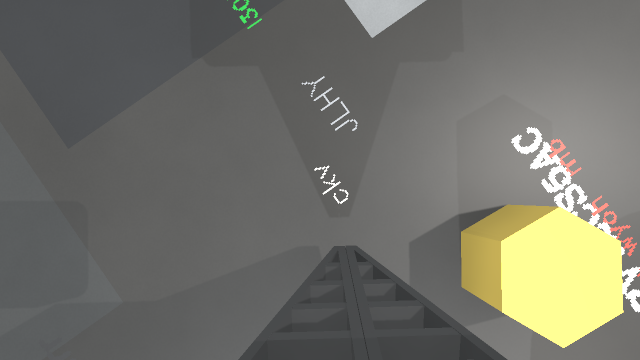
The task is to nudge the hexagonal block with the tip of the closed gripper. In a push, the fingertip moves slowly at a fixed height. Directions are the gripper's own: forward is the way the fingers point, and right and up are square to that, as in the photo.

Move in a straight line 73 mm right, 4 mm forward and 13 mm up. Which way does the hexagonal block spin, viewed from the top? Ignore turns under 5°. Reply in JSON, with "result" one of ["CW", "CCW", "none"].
{"result": "CW"}
